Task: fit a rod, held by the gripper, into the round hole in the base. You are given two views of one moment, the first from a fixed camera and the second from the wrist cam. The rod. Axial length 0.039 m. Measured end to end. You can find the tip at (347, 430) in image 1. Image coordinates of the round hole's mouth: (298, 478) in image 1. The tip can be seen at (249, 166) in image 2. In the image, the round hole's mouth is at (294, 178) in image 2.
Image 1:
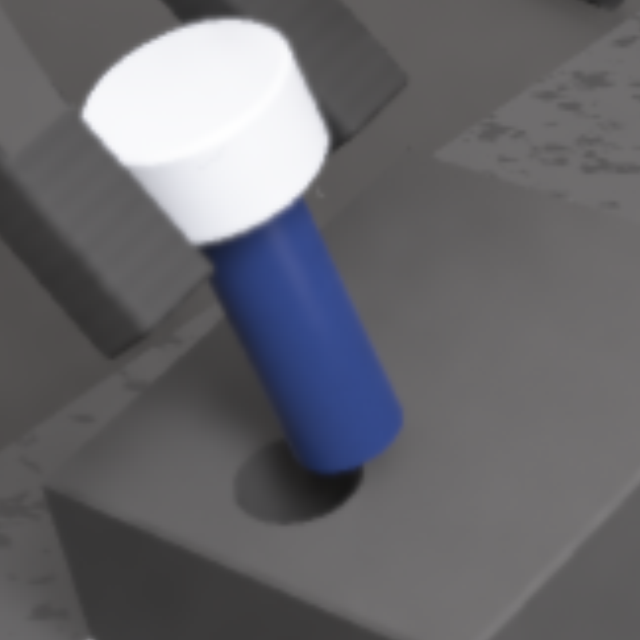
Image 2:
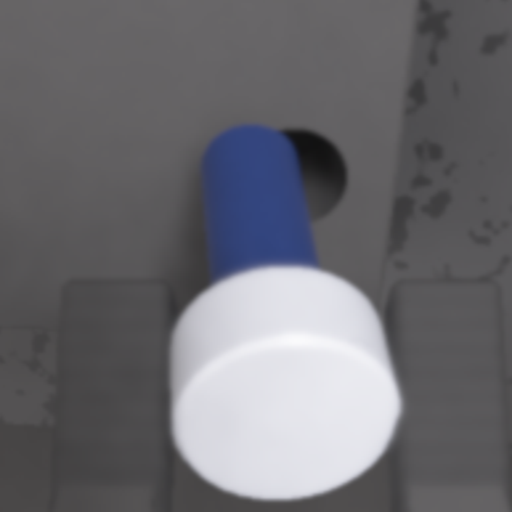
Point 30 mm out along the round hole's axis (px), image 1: (222, 212)
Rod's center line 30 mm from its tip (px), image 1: (222, 171)
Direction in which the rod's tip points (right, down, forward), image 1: [0.41, 0.79, 0.46]
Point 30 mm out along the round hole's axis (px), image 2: (303, 326)
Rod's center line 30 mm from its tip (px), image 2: (276, 351)
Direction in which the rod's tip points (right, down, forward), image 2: [-0.10, -0.66, 0.75]
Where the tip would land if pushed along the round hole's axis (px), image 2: (249, 156)
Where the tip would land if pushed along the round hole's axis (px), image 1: (353, 452)

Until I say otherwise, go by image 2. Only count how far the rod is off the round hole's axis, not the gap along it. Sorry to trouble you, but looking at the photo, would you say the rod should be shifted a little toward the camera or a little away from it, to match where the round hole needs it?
away

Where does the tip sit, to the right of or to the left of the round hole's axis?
Left

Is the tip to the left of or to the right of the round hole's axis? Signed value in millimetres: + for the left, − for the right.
4.8

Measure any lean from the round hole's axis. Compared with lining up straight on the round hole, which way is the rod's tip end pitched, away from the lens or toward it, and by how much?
Toward the lens, 7°

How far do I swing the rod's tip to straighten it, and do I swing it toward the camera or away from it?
7°, away from the camera

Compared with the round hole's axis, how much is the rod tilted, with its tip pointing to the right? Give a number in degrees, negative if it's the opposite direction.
-5

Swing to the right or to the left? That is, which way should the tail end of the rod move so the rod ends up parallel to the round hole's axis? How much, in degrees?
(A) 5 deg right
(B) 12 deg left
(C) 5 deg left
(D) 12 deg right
C

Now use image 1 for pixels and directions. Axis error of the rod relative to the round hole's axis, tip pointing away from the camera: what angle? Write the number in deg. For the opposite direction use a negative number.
-2

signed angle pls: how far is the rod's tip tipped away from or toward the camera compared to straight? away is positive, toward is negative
-2°

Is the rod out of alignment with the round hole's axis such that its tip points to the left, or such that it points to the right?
Right
